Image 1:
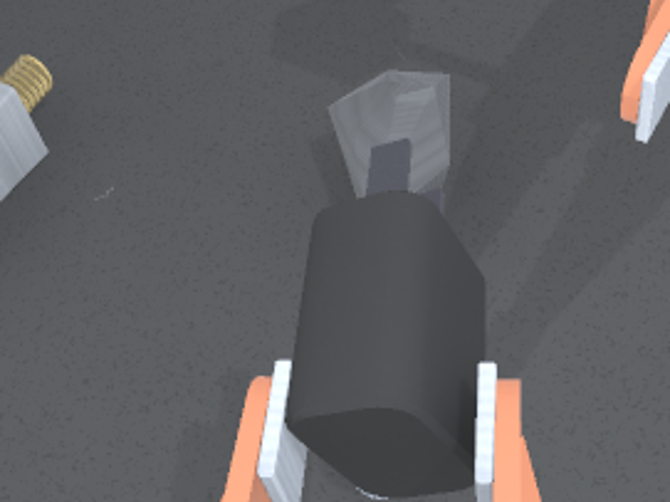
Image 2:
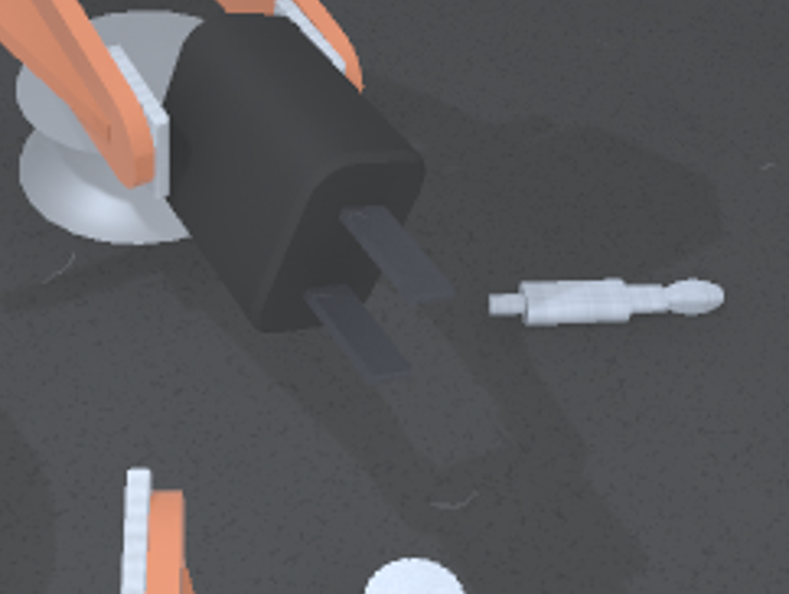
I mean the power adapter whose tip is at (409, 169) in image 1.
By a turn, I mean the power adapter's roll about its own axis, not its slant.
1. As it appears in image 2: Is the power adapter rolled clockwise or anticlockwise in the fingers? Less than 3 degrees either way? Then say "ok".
clockwise
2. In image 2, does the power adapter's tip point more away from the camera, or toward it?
toward
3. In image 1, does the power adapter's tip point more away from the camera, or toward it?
away
